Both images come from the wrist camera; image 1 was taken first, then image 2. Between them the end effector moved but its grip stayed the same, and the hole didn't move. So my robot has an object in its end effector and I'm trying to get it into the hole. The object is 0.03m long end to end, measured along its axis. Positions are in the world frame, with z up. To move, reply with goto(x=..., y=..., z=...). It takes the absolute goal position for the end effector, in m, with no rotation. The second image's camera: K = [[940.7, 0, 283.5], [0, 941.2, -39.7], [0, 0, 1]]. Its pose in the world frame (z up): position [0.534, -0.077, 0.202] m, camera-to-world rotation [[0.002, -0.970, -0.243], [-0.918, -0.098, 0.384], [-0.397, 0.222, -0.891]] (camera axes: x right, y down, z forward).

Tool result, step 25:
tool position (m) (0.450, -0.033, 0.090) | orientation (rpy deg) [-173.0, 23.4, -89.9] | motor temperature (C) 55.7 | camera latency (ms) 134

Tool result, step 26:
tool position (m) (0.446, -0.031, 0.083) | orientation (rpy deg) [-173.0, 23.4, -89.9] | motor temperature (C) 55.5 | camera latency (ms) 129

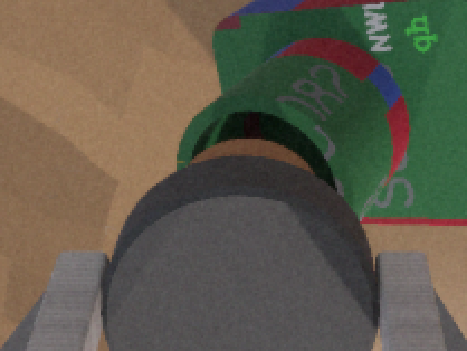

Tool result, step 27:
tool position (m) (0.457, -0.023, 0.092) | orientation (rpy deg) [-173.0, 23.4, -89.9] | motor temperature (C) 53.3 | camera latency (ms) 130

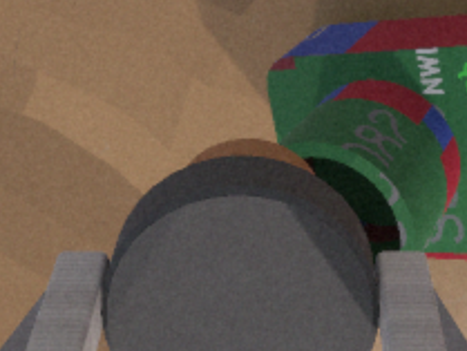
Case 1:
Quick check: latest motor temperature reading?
53.3 C
